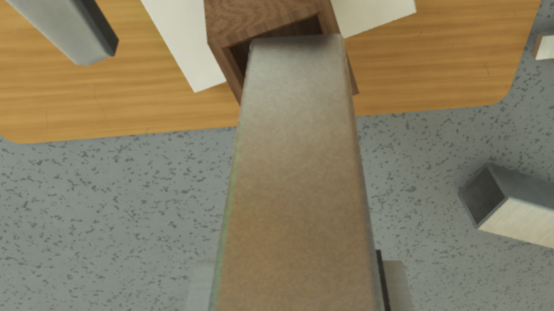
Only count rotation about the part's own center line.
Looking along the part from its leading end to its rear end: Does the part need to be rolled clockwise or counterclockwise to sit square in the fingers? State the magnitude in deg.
counterclockwise, 4 degrees
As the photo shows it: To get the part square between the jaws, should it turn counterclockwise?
no
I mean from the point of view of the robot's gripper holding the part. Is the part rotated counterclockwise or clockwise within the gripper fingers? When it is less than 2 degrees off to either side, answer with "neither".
counterclockwise
